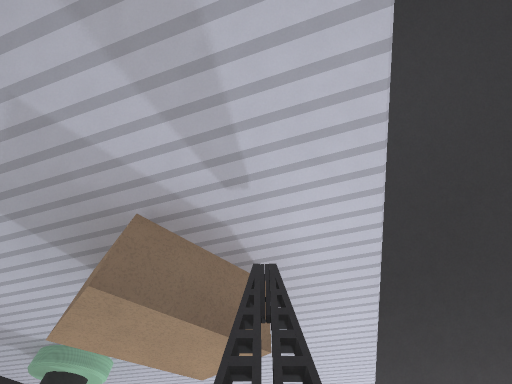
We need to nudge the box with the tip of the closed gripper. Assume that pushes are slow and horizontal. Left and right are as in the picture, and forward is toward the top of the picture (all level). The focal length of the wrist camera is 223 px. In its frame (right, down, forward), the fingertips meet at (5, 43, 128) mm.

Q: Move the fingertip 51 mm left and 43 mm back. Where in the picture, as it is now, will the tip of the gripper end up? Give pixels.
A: (188, 304)

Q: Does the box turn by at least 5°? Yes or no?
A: No

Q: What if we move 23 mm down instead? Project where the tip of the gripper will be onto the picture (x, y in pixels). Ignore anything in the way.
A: (264, 237)

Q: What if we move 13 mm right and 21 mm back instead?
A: (285, 288)
